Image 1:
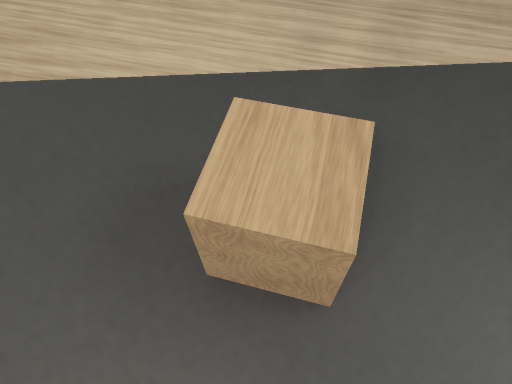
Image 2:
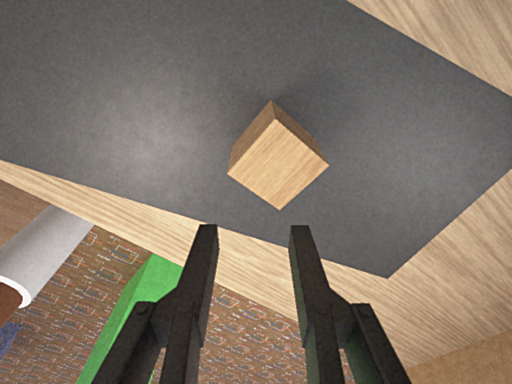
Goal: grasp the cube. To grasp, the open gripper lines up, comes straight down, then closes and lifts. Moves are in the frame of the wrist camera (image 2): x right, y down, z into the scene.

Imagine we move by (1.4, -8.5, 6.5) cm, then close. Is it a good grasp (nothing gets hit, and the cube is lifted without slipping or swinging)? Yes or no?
No
